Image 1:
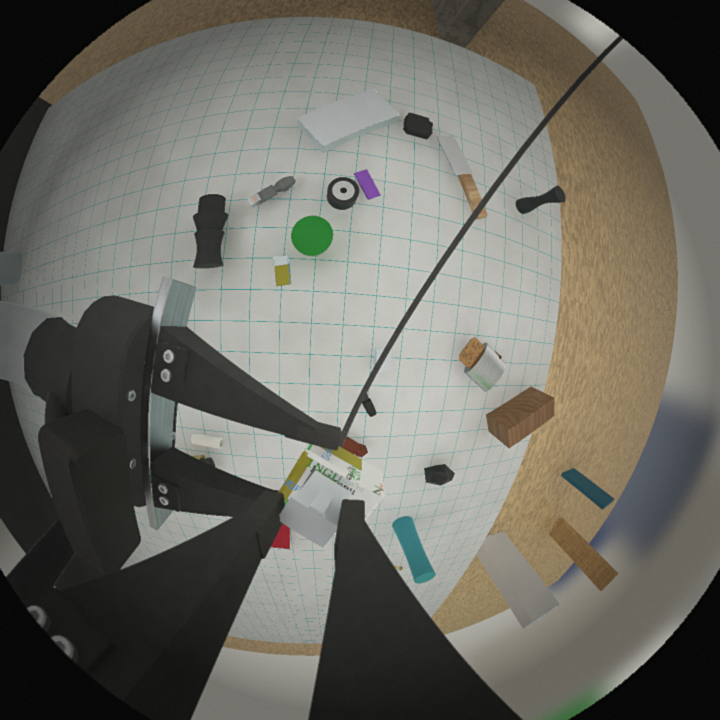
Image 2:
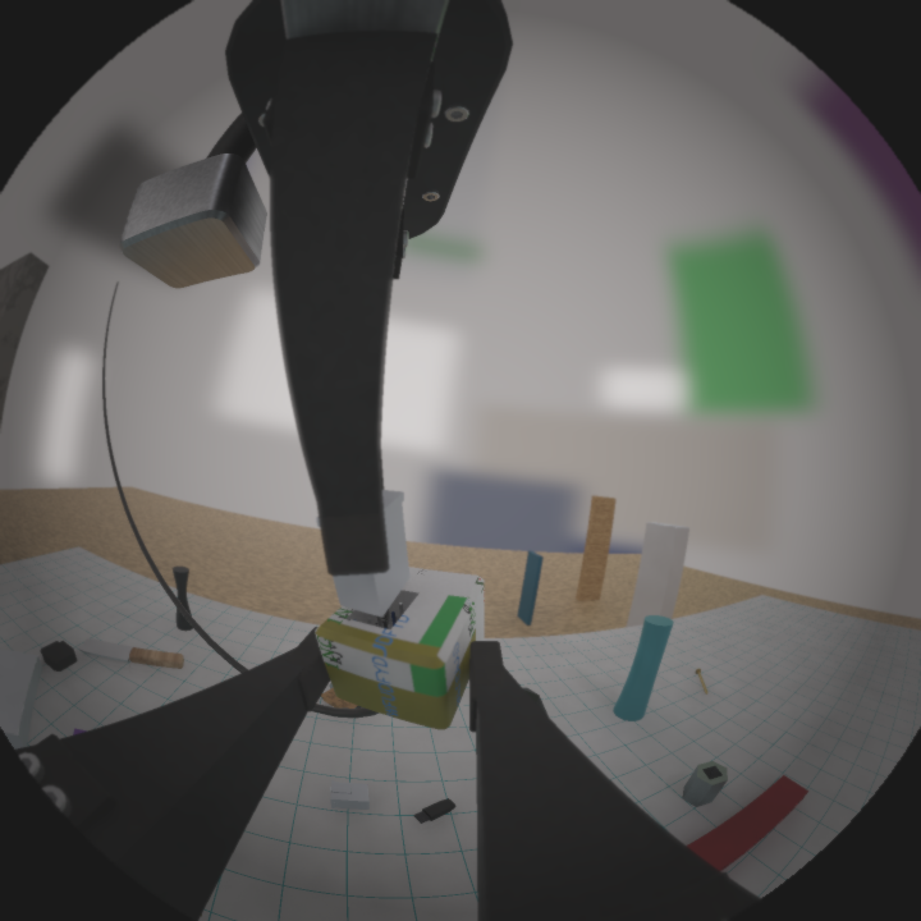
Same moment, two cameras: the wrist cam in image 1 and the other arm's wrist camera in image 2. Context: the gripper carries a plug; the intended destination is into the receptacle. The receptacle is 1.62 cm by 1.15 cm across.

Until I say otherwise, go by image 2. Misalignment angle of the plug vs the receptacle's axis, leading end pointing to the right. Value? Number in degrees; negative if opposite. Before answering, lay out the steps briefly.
Leading end at [376, 592]
10 mm back along its center line: [370, 557]
If it were straight, that would be at [371, 554]
The difference has a component of 1.4 px to the left
At about 4.4 px/mm, that's 1.4 / 4.4 = 0.3 mm
Its back end leans asin(0.3 / 10) = 2° that way, so its leading end points to the right
=> 2
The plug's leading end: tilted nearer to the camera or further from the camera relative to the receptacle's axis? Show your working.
If it were straight, the plug would be seen about 59° from end-on
It's seen about 52° from end-on
Its back end leans 59 - 52 = 7° nearer to the camera, so its leading end points further from the camera
=> Further
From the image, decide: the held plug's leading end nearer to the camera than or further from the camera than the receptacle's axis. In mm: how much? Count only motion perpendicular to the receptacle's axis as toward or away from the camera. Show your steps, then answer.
Image 2: leading end at [376, 592], receptacle at [384, 605]
Image 1: leading end at [326, 490], receptacle at [323, 489]
Let g be the gap along the axis, d the offset away from image 2's camera, and s the offset to the right in image 2
s ≈ -1.3 mm
In image 2 it looks 3.5 mm out along the axis: 0.84 g + 0.55 d + 0.01 s = 3.5
In image 1 it looks 1.2 mm across the axis (right is positive): 0.94 d + 0.33 s = 1.2
Solving: g = 3.0 mm, d = 1.7 mm
=> Further, 1.7 mm
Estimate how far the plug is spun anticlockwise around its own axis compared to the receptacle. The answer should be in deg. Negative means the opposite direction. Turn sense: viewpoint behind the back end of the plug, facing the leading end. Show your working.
Across its leading end, its midline runs from [357, 587] to [397, 596]
Matched to the receptacle, that would run from [357, 587] to [397, 597]
So it's rolled about 1° anticlockwise
=> 1
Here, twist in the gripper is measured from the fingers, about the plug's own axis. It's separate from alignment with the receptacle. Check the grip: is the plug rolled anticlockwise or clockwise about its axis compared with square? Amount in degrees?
Clockwise, 29°
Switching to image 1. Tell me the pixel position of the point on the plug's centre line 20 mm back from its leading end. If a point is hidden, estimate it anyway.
[310, 518]
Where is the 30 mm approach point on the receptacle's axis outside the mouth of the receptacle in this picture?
[309, 537]
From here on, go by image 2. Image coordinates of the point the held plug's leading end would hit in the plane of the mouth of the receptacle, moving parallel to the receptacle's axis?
[378, 602]
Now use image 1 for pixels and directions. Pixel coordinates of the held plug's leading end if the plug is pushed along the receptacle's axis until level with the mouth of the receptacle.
[328, 487]
